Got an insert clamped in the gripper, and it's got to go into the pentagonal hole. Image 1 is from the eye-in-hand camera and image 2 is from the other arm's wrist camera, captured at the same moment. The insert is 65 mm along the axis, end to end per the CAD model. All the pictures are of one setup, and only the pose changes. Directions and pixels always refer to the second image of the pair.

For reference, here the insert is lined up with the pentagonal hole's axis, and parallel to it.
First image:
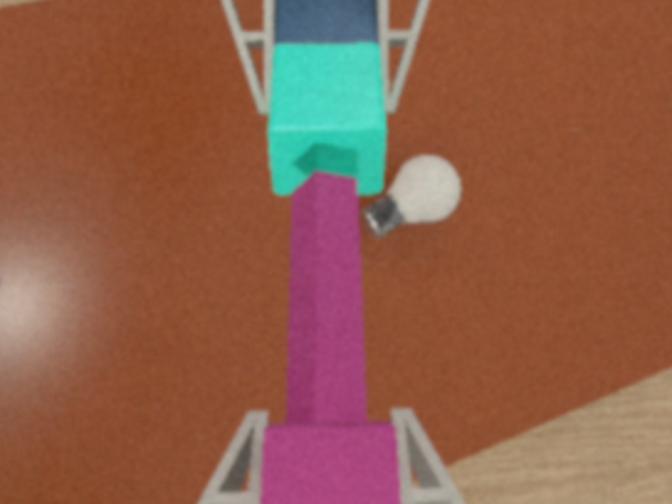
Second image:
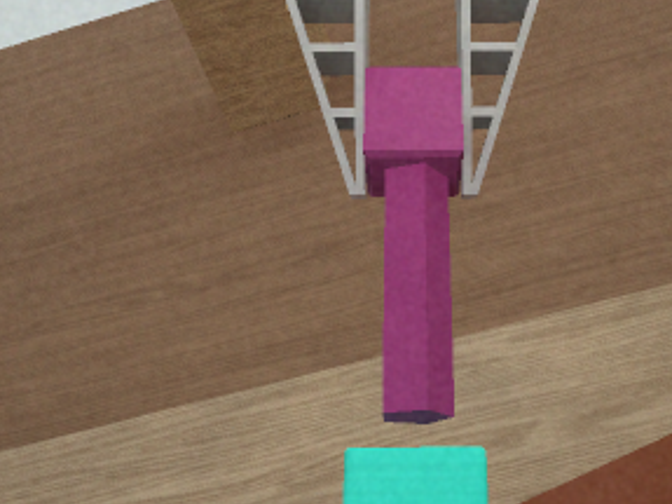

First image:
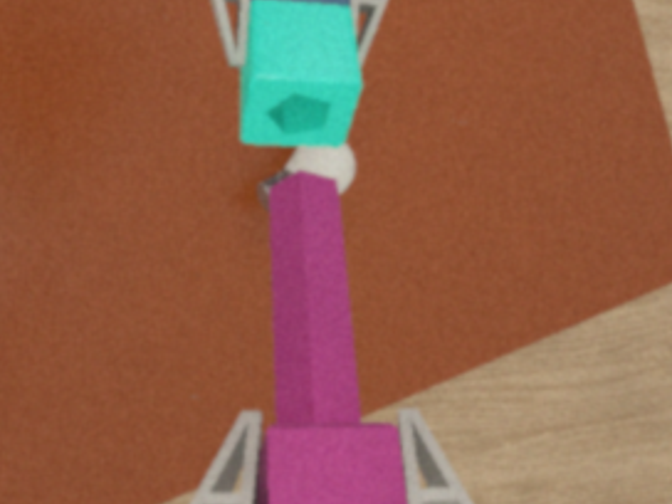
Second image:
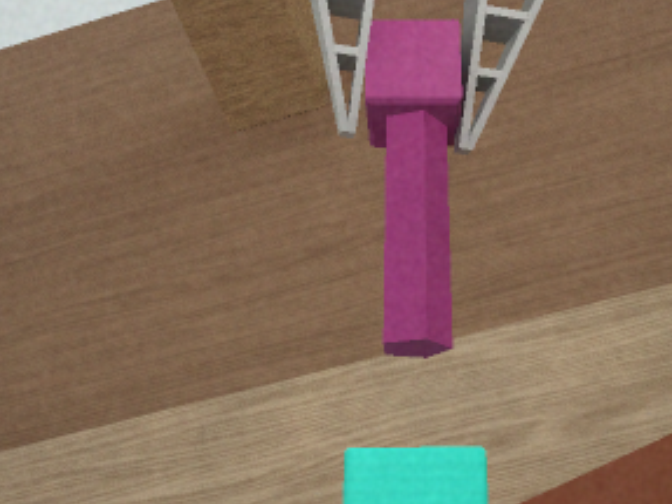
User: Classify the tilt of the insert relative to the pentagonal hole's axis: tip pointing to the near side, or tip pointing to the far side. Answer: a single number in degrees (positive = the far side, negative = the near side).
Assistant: 0
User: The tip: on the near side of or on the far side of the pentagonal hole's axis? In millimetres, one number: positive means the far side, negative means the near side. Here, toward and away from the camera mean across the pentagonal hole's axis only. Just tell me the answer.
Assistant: 0.1

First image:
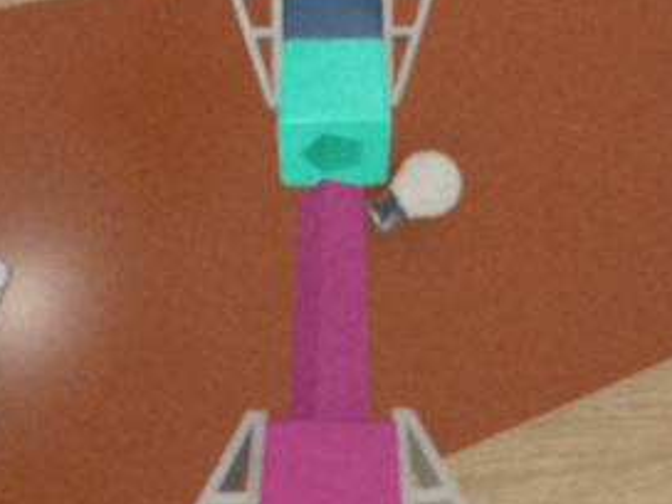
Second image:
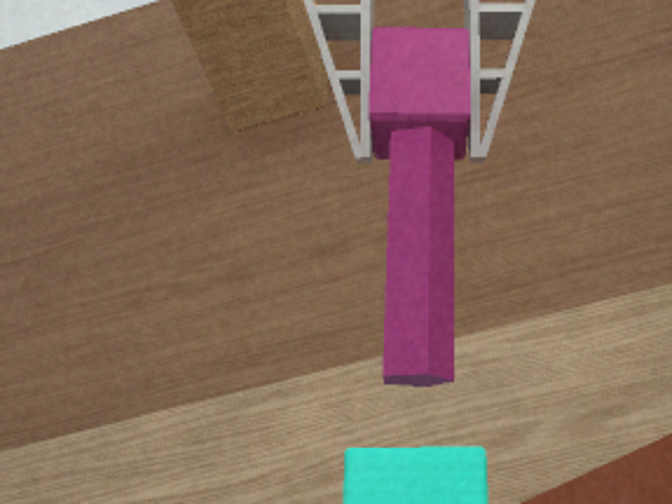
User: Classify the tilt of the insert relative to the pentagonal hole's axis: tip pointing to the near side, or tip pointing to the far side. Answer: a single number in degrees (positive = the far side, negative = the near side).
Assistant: 3
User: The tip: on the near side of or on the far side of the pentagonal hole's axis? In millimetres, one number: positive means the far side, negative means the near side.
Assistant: -2.1

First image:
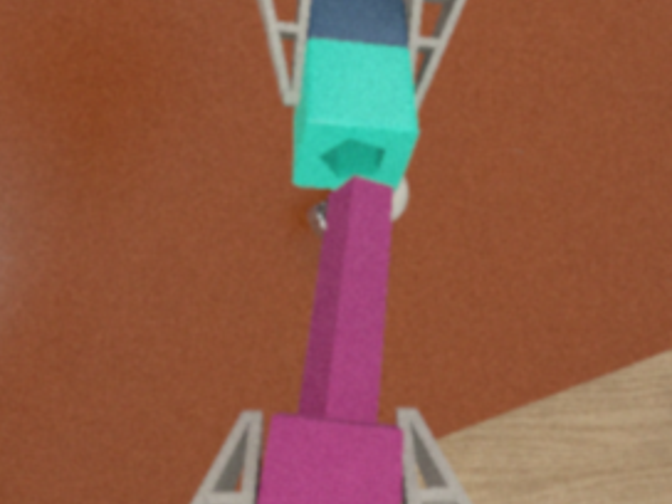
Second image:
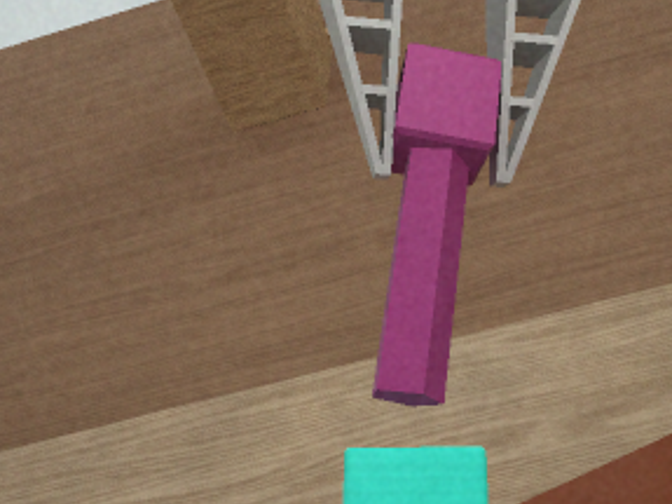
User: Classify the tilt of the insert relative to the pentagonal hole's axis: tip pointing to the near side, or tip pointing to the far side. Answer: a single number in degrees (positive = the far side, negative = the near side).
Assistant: 1
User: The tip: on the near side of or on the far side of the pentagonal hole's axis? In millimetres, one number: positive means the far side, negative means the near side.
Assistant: -0.9
